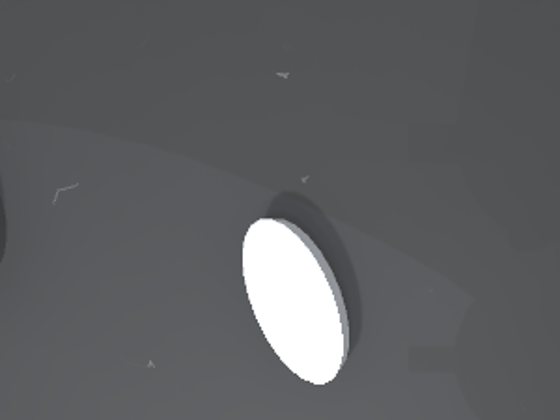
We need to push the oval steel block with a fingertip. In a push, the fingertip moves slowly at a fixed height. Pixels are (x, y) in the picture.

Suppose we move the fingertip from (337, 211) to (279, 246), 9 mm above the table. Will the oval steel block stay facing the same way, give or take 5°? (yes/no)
no
